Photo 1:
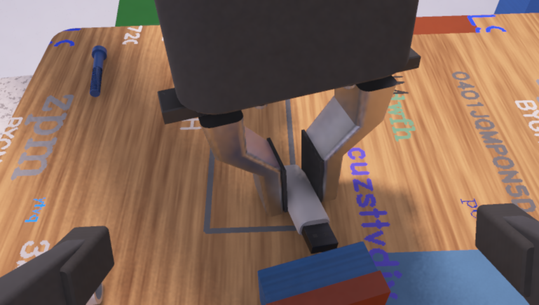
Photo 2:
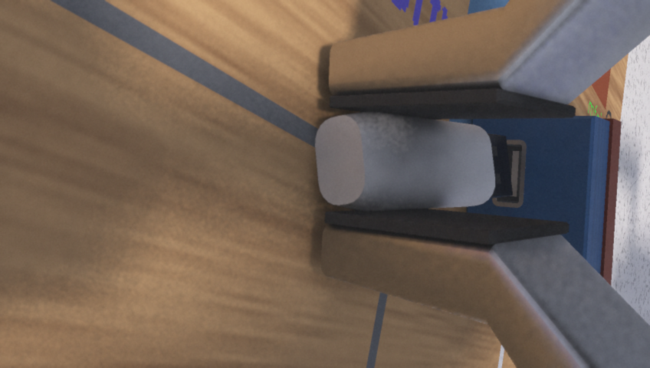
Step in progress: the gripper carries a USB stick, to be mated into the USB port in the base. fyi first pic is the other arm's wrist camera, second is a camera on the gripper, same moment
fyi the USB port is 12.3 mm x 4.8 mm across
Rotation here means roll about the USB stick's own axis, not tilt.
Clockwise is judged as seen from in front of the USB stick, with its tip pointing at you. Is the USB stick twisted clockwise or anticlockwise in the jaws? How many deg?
10.4° clockwise
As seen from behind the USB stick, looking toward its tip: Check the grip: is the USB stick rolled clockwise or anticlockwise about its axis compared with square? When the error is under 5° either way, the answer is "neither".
anticlockwise
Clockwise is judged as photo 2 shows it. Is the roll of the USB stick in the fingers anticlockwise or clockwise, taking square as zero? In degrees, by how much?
10.4° anticlockwise
